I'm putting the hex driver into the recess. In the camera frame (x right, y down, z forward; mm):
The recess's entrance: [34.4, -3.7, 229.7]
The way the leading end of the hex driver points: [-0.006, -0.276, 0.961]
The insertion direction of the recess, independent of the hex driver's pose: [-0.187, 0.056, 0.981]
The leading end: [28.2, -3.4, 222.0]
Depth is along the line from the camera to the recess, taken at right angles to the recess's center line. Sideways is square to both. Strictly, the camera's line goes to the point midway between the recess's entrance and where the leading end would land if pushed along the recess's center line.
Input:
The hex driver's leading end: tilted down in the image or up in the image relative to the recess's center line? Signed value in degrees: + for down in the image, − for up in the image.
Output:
-17

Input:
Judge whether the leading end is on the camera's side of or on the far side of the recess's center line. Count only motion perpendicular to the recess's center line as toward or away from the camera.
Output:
camera's side

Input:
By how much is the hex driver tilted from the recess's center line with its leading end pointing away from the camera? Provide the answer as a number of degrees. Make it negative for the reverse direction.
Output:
14
